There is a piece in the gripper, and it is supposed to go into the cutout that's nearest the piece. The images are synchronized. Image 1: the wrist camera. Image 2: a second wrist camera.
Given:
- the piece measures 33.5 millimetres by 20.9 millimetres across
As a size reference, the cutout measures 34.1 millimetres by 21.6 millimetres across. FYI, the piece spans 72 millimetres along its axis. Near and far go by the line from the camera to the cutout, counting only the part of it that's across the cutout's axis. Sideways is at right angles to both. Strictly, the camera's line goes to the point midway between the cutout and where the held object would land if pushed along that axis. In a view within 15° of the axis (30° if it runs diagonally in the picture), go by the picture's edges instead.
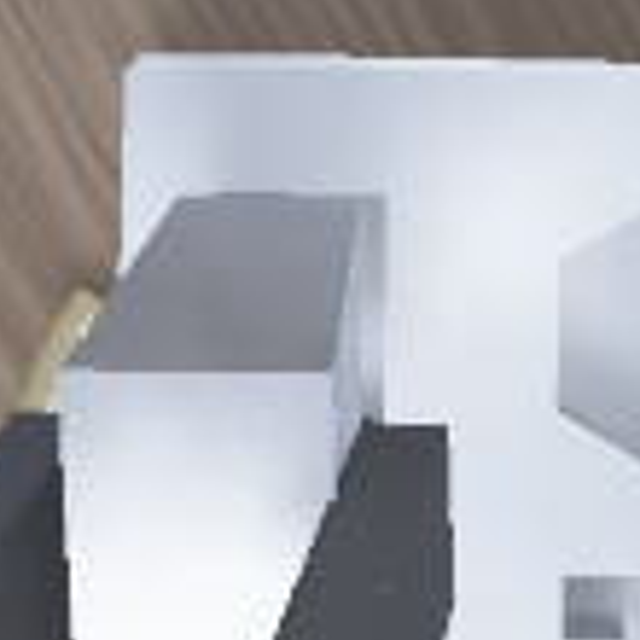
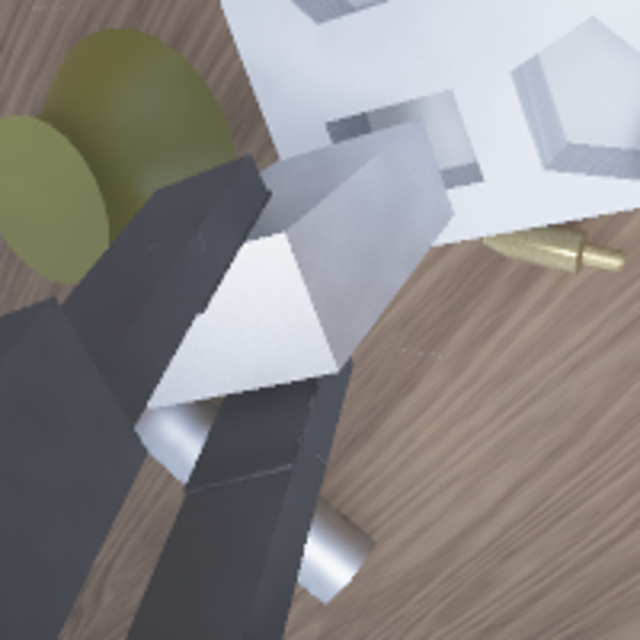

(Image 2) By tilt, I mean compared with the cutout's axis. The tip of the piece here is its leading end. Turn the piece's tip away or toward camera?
toward
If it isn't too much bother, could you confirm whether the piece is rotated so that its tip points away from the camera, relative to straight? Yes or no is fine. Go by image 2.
Yes
